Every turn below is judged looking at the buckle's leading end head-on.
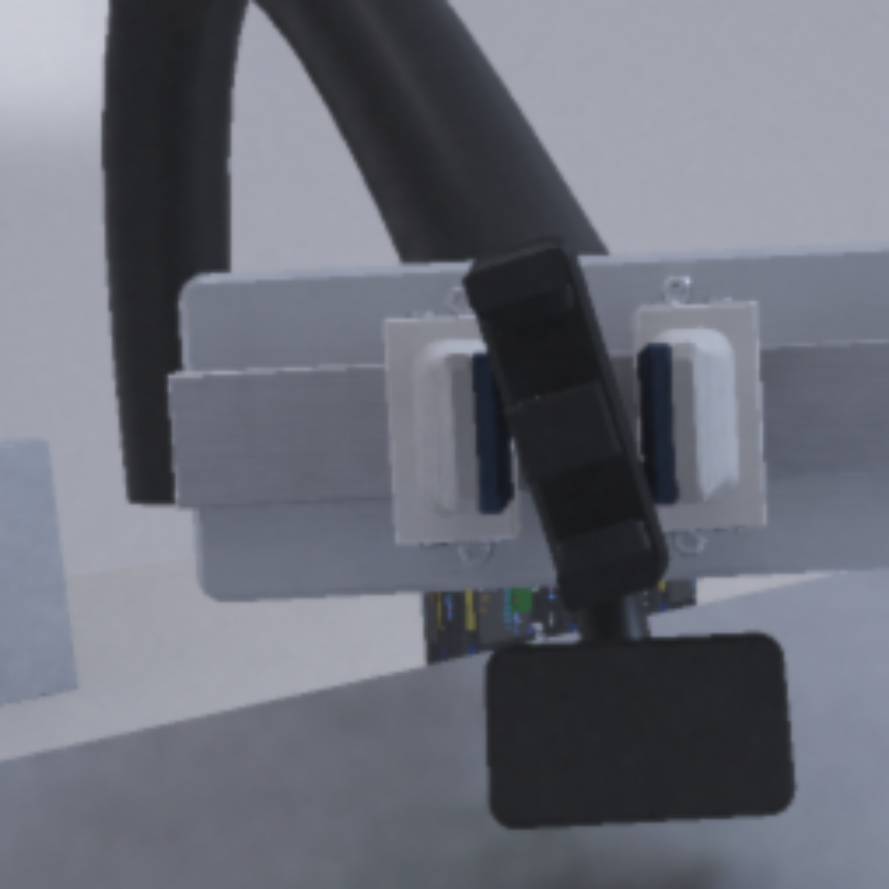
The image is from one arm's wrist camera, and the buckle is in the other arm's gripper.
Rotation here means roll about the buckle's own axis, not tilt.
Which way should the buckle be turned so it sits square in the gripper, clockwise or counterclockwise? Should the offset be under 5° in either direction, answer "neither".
clockwise
